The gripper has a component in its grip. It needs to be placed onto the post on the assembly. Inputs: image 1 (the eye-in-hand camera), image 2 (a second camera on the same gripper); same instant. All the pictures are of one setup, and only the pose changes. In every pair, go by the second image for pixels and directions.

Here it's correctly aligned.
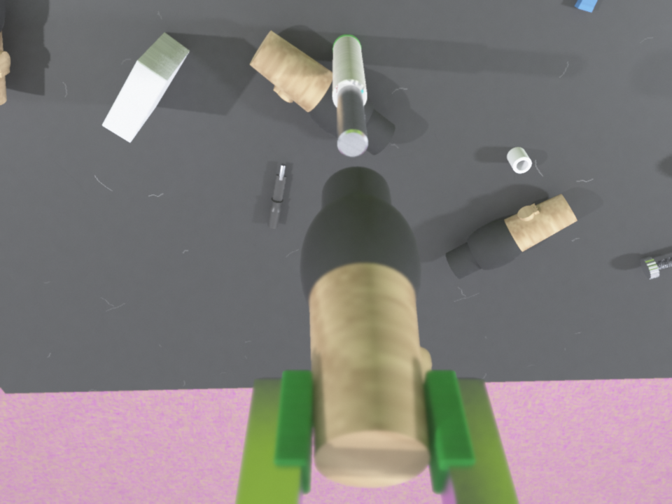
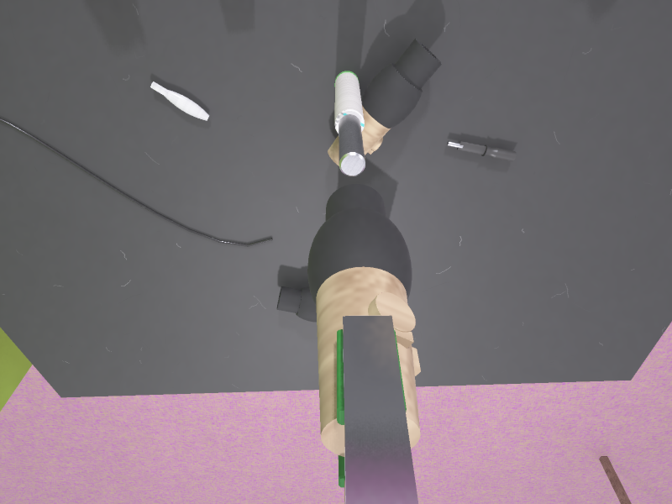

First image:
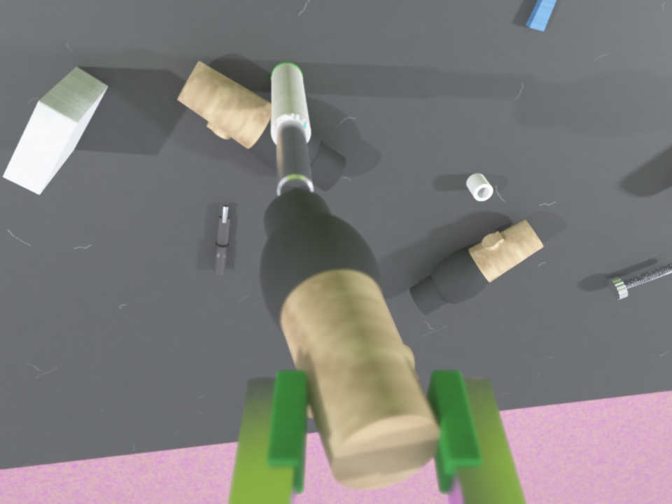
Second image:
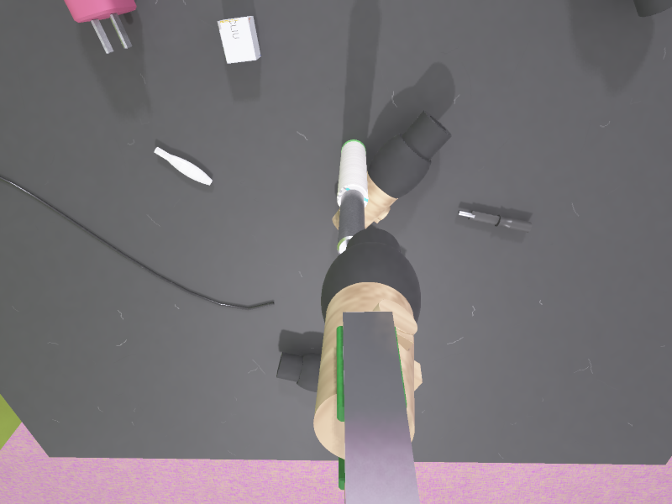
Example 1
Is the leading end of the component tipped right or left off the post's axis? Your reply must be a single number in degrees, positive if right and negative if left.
+3.1
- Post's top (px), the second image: (351, 249)
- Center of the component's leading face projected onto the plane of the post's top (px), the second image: (372, 249)
